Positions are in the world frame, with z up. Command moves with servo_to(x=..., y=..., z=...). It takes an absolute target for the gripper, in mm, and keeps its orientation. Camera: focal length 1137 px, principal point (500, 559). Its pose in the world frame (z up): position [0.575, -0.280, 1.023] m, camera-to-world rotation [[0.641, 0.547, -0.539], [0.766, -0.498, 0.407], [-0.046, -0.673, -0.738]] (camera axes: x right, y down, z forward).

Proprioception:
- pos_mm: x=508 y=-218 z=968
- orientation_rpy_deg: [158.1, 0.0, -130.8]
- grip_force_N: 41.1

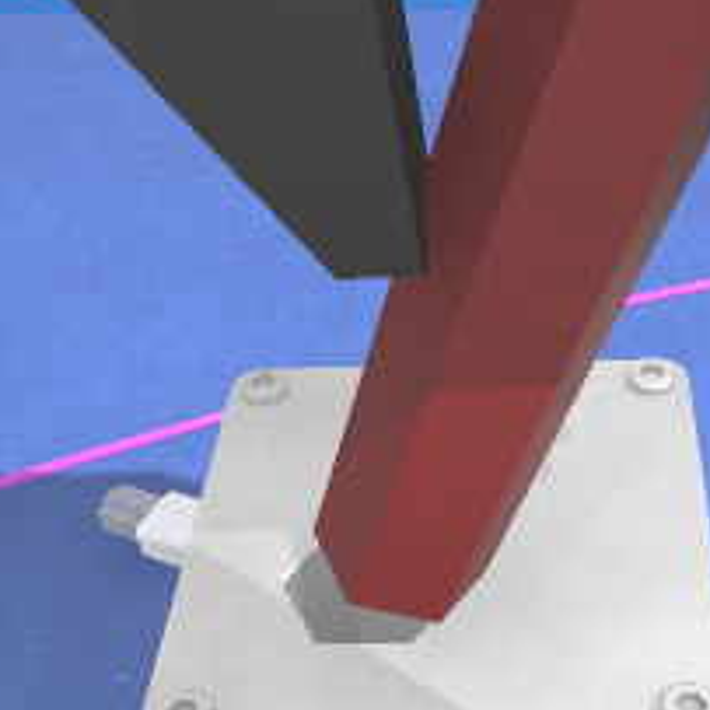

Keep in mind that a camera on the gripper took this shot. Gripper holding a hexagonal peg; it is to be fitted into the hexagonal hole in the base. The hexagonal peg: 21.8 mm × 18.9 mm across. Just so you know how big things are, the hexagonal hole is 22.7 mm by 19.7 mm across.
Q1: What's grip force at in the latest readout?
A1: 41.1 N
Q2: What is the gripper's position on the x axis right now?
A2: 508
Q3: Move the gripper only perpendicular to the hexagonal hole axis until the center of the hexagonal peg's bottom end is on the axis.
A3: servo_to(x=504, y=-221, z=968)
